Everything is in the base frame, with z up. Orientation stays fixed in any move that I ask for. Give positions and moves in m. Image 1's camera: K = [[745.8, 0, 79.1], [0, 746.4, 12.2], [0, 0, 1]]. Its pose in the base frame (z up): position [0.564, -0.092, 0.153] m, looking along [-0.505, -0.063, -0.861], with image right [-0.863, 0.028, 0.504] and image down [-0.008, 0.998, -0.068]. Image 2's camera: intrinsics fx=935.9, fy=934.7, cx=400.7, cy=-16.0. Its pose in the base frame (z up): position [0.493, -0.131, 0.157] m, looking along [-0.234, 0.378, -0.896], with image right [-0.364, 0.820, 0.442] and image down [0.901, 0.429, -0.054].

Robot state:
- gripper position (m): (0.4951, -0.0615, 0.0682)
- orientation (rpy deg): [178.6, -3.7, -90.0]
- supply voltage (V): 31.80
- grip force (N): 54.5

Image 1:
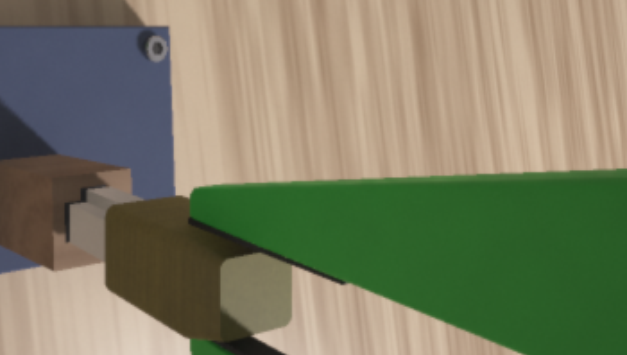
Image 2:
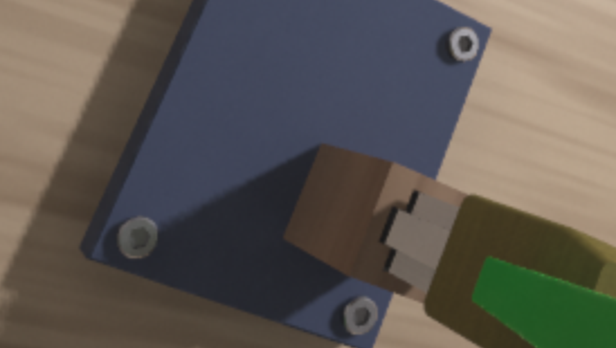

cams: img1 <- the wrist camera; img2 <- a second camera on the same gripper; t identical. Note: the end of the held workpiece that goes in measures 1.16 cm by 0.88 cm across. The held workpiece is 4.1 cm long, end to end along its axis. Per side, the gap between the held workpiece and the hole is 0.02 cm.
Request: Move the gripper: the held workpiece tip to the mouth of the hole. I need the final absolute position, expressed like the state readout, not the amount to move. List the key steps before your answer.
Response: Now at (0.4951, -0.0615, 0.0682)
Move by (0.0000, 0.0001, -0.0015)
x: 0.4951 + 0.0000 = 0.4951
y: -0.0615 + 0.0001 = -0.0614
z: 0.0682 - 0.0015 = 0.0667
Final answer: (0.4951, -0.0614, 0.0667)
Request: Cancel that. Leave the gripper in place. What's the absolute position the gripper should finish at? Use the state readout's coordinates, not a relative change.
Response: (0.4951, -0.0615, 0.0682)
